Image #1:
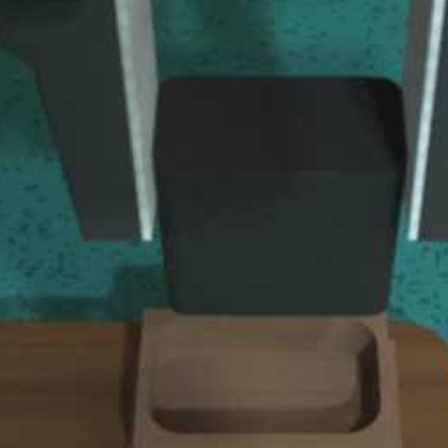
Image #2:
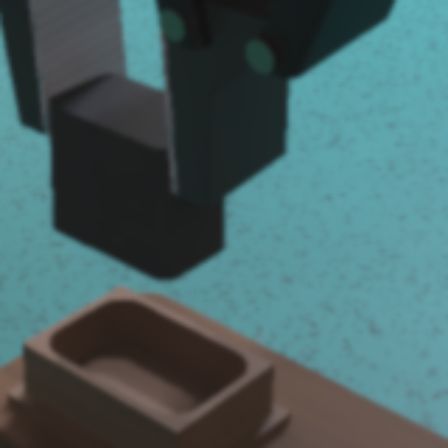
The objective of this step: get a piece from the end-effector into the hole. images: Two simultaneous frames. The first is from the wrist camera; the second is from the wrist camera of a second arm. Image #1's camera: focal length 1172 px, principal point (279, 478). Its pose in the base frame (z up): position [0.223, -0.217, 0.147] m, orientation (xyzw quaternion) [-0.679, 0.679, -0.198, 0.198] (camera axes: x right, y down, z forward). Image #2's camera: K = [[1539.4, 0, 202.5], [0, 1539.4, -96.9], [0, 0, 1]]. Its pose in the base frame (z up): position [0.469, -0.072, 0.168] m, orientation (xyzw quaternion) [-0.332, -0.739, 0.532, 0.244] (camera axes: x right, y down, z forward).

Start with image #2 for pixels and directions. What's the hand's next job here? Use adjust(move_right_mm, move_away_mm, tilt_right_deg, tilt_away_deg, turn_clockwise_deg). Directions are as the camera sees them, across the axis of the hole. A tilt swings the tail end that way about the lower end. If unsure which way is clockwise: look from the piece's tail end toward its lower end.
adjust(1.3, -1.3, 0, 0, 0)
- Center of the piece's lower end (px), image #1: (278, 268)
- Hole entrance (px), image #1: (264, 373)
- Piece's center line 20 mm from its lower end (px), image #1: (279, 134)
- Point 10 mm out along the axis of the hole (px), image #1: (263, 324)
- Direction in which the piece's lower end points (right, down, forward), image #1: [-0.01, 0.54, 0.84]
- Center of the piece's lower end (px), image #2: (137, 236)
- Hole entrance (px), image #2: (147, 353)
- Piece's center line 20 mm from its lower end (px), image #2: (136, 118)
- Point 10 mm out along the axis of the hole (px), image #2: (146, 298)
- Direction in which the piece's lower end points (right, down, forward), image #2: [0.00, 0.95, 0.31]
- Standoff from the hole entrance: 20.2 mm
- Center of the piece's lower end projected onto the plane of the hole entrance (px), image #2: (138, 348)
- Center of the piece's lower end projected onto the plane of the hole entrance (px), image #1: (278, 373)
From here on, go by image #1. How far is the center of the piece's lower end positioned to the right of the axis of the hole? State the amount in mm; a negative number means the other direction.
1.9
